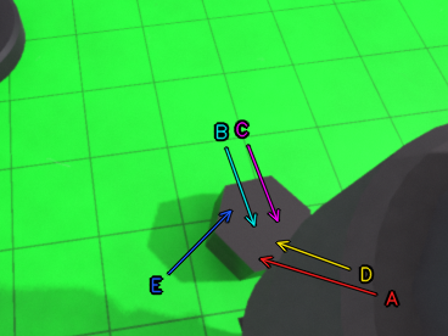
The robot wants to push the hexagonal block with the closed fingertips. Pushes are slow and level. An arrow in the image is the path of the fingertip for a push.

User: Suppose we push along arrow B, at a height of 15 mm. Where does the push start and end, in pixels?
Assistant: From [226, 148] to [254, 225]

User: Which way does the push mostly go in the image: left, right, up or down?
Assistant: down

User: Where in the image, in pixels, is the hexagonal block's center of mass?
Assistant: [255, 228]

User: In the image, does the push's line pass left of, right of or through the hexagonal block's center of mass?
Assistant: Through it

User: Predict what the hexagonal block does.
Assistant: It slides along with almost no turn.
